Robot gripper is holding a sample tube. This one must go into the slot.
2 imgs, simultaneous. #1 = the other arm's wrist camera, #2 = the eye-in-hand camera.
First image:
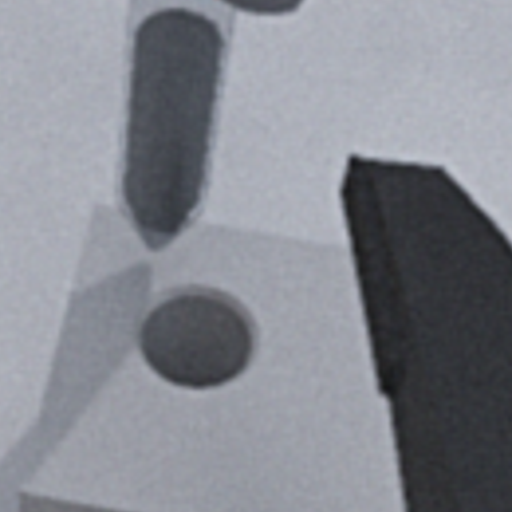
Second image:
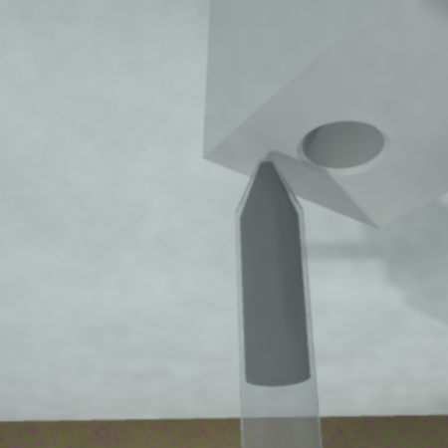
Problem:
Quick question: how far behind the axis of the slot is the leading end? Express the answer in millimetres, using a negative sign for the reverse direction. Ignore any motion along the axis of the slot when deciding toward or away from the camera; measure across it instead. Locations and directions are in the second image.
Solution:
-2.0

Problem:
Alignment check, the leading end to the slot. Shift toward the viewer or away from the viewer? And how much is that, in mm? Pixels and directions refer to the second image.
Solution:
away, 2.0 mm
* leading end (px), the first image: (155, 242)
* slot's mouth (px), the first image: (196, 336)
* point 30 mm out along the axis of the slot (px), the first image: (212, 203)
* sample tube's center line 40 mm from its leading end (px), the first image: (176, 57)
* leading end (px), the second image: (266, 161)
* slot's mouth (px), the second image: (343, 150)
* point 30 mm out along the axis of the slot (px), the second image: (350, 290)
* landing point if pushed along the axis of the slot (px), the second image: (266, 146)
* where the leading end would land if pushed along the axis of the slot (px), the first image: (154, 256)
